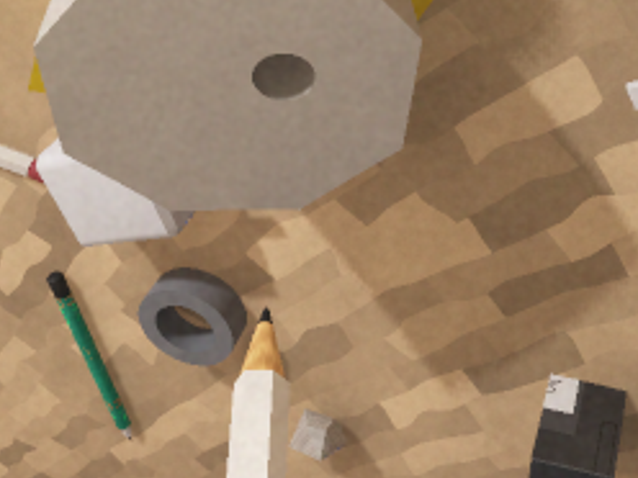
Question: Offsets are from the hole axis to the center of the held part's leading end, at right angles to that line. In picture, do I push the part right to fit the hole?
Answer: Yes
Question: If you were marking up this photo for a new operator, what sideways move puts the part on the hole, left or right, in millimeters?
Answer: Right, 4.2 mm
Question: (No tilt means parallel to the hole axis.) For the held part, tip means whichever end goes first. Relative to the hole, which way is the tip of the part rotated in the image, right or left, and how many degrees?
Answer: Right, 3 degrees
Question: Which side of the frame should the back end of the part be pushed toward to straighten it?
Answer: Right
